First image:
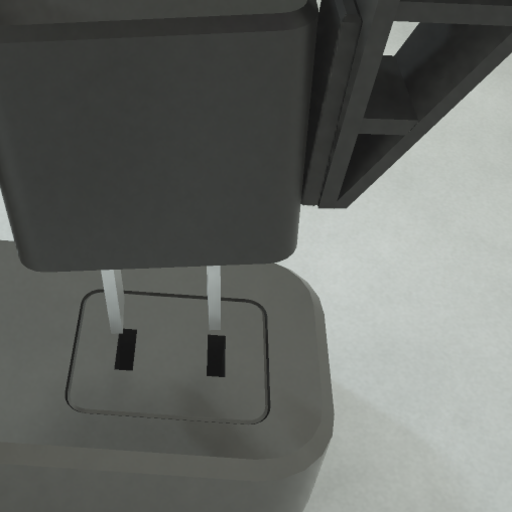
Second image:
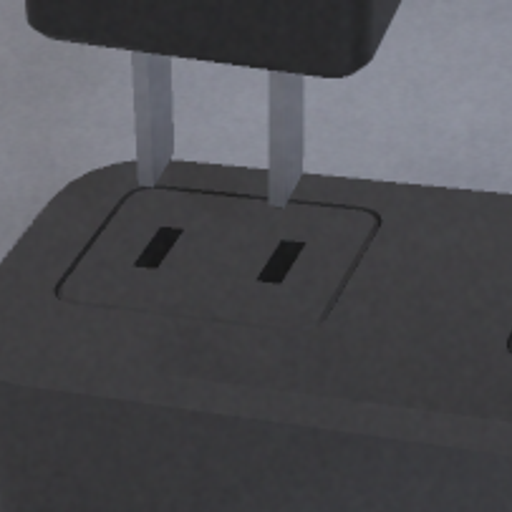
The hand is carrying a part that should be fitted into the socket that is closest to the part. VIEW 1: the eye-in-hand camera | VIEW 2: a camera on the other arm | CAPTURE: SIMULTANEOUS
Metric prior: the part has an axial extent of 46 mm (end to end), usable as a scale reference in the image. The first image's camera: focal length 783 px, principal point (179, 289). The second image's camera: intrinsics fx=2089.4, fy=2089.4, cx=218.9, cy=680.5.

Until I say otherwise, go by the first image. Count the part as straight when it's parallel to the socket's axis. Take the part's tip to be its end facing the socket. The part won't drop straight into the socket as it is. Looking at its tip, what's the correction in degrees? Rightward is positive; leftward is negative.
-5.4°

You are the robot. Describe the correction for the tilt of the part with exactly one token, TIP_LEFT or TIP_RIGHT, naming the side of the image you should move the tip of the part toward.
TIP_LEFT

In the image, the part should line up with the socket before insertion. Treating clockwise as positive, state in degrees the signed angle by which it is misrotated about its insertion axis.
-3.5°

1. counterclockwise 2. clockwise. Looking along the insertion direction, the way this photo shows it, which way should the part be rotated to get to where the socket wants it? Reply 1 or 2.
2

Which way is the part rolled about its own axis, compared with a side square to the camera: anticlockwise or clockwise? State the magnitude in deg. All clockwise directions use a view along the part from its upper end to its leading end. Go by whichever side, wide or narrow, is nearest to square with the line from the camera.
Clockwise, 3.4°

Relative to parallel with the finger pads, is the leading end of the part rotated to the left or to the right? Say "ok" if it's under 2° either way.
Right

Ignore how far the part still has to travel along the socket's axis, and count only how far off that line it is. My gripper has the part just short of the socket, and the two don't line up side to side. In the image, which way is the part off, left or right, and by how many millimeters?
Left, 1 mm

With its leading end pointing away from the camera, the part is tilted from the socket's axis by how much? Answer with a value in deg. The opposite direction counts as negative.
-0.9
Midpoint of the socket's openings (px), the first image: (171, 352)
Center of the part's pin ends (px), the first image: (166, 315)
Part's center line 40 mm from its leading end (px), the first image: (143, 38)
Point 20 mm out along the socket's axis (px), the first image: (178, 251)
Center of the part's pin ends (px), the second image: (221, 181)
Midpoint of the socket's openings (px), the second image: (219, 254)
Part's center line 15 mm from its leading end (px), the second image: (217, 34)
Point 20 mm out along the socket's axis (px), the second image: (196, 62)
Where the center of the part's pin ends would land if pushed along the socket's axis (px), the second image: (229, 255)
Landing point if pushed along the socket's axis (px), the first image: (163, 352)

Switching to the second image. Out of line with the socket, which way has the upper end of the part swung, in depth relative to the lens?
Toward the lens
